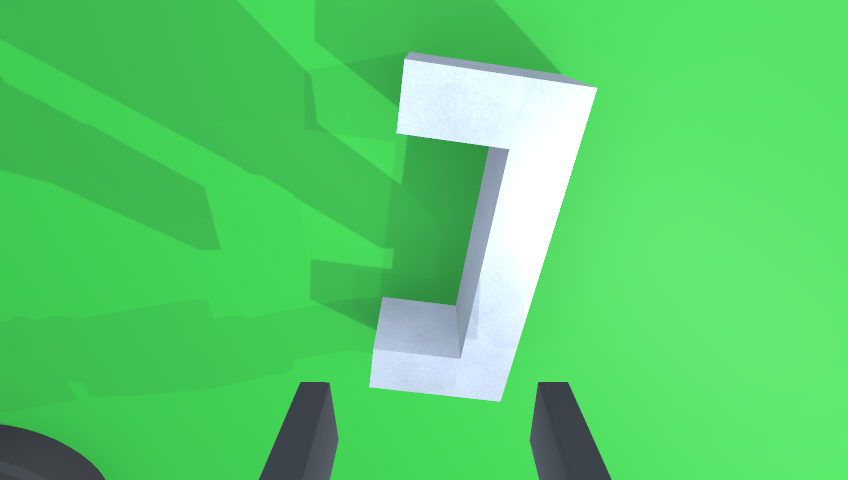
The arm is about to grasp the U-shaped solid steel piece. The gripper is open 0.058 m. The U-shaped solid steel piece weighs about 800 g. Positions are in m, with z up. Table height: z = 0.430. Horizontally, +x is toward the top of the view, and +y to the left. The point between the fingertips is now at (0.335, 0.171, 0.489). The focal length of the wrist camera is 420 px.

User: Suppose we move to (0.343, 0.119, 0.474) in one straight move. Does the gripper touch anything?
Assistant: No

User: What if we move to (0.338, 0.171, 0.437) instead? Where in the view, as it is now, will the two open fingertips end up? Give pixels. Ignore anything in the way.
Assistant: (360, 301) and (505, 300)

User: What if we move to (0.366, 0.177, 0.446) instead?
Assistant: (333, 251) and (499, 250)
